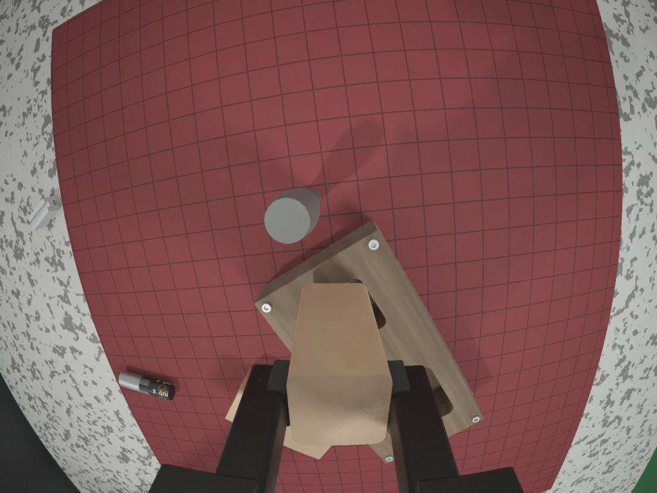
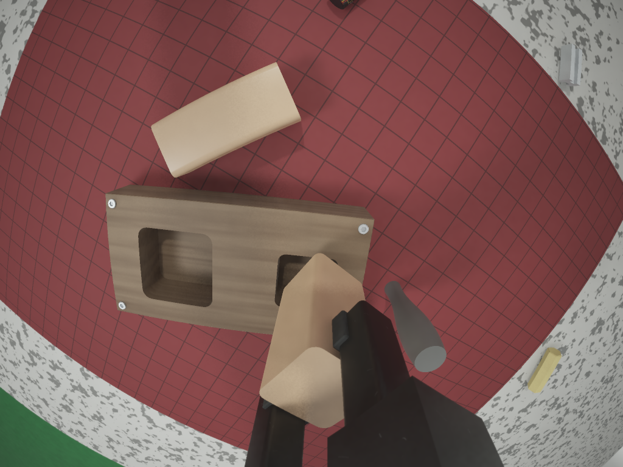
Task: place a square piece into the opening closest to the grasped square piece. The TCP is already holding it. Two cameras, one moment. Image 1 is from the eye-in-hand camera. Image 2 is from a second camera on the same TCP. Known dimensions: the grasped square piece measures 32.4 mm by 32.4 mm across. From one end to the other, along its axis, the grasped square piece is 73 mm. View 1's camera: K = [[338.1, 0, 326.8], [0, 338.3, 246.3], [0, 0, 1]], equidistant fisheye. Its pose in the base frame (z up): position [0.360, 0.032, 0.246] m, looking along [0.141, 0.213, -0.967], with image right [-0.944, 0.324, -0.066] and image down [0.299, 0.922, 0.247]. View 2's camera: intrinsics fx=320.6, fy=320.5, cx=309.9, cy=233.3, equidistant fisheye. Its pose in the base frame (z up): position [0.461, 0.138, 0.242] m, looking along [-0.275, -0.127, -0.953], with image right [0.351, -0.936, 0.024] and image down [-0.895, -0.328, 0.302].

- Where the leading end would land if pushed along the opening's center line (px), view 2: [321, 281]
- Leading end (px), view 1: [334, 312]
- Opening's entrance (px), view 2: [305, 283]
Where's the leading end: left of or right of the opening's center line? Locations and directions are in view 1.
Left
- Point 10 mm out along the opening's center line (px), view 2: [305, 292]
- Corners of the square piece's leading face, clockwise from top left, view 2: [318, 250], [365, 286], [326, 324], [280, 292]
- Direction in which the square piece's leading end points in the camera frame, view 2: [0.04, -0.33, 0.94]
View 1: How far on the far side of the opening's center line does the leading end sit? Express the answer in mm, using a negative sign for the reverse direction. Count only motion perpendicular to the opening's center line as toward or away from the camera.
-5.8
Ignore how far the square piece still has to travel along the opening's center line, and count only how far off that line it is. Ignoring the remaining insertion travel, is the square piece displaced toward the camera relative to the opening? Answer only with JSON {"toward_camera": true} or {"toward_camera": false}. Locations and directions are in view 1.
{"toward_camera": true}
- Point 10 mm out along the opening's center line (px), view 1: [347, 323]
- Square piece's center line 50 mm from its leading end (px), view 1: [337, 371]
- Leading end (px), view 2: [322, 289]
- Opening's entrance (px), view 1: [347, 315]
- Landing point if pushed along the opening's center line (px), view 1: [335, 304]
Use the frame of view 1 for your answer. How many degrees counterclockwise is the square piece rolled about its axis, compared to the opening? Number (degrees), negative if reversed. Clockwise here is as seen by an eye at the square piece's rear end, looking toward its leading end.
-32
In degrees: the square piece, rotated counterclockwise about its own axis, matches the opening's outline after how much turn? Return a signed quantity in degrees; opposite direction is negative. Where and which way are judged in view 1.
+32
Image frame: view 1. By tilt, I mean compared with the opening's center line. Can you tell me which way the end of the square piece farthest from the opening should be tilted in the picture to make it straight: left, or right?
Left
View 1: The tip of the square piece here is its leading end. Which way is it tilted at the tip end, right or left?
left
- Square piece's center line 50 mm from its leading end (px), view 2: [321, 350]
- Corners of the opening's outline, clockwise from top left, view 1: [305, 305], [358, 275], [388, 323], [338, 350]
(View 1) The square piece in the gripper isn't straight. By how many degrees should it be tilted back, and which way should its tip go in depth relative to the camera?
2°, tip away from the camera
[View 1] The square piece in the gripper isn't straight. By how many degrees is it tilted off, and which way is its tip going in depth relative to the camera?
2°, tip toward the camera
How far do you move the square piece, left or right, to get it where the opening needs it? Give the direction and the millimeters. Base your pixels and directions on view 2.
9.1 mm left
